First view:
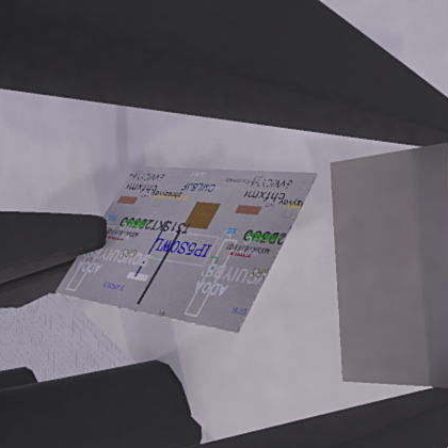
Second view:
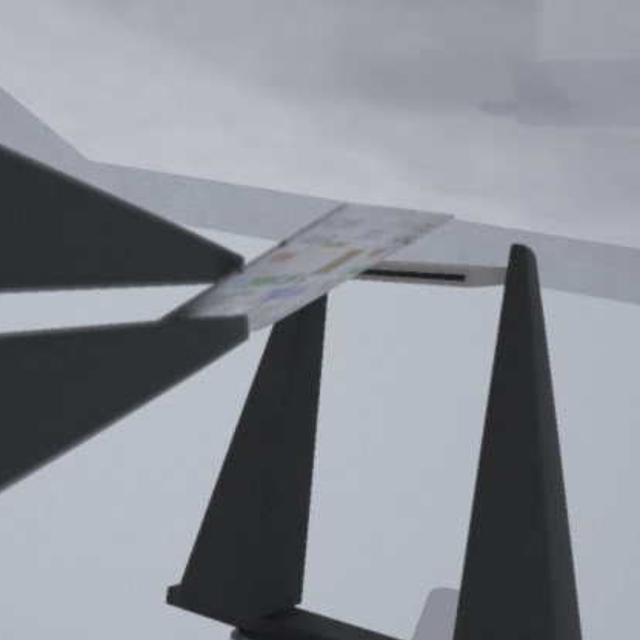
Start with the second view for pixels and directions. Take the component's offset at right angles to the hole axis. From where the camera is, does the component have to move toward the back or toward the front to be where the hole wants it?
back
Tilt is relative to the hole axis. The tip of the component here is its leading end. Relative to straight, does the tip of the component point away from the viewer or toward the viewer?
away
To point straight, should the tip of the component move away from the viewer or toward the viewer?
toward
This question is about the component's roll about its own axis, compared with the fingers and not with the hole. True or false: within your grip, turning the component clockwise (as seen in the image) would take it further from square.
False
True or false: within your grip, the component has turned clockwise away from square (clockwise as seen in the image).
False
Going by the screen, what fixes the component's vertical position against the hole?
Bring it higher
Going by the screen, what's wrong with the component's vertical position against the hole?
It's low
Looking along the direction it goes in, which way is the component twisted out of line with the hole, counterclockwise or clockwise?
It's twisted 33° counterclockwise out of line.
